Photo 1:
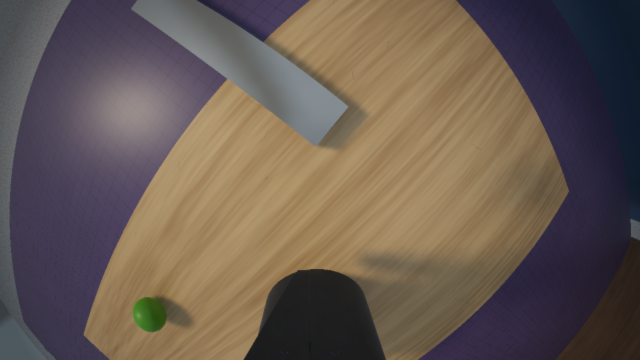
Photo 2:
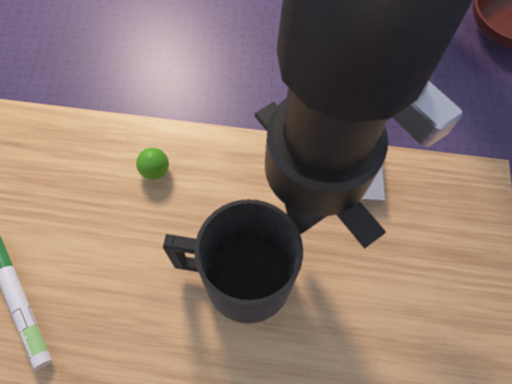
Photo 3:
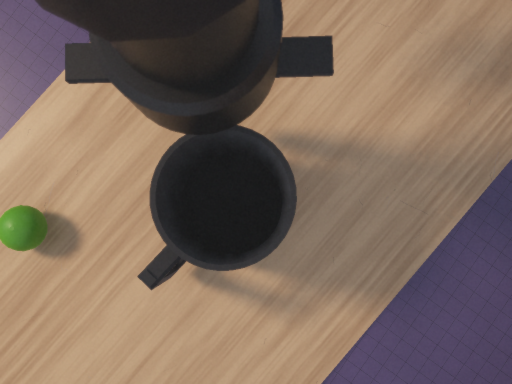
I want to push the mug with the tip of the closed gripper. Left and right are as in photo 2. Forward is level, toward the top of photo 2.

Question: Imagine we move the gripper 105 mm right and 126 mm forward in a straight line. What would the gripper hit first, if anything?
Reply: Nothing
